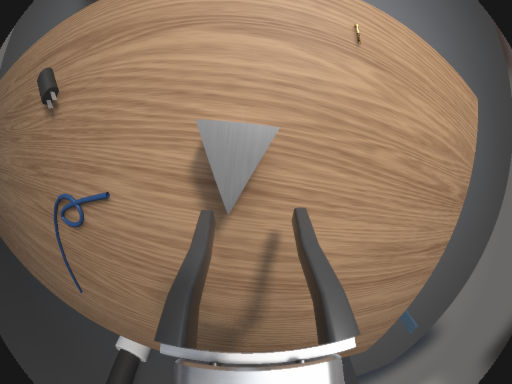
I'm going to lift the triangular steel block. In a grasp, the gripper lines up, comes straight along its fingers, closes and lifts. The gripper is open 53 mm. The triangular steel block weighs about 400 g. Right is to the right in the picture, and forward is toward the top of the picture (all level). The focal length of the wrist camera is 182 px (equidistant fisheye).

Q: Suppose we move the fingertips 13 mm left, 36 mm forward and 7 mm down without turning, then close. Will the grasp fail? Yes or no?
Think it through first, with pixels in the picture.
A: Open fingertips: [194, 164] and [274, 161]
Their height above the table: 24 mm
Way in: clear.
The fingers overlap it by 20 mm from their tips.
Width at the pads: 31 mm
Once gripped, the pads press on it about 25° from head-on.
Weight: about 400 g
Center of mass: [236, 151]
The pads can hold that.
Answer: No

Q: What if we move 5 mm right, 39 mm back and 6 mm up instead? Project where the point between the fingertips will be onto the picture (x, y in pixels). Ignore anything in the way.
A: [261, 267]
